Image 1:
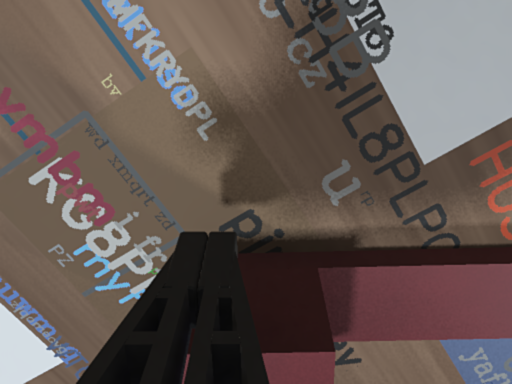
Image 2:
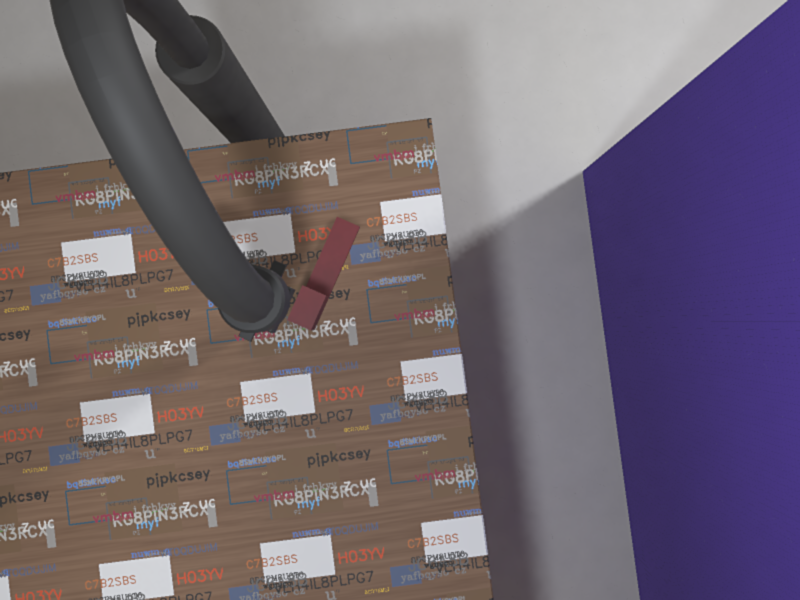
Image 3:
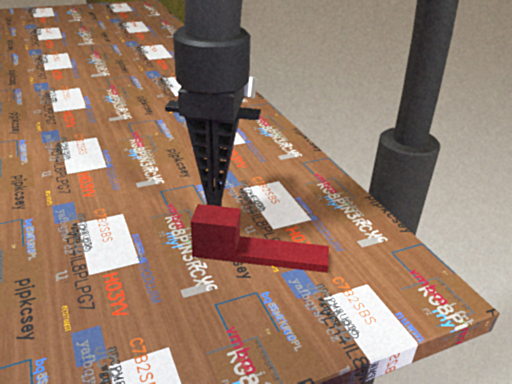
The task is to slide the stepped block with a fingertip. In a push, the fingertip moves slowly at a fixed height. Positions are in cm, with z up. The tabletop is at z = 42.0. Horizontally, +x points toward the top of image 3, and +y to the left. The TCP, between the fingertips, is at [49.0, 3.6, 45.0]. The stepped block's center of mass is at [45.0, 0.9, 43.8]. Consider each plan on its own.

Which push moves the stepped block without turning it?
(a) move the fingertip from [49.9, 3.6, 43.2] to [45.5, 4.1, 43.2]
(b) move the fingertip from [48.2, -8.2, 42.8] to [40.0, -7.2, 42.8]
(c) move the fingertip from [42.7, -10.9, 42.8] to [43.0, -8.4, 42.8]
(c)
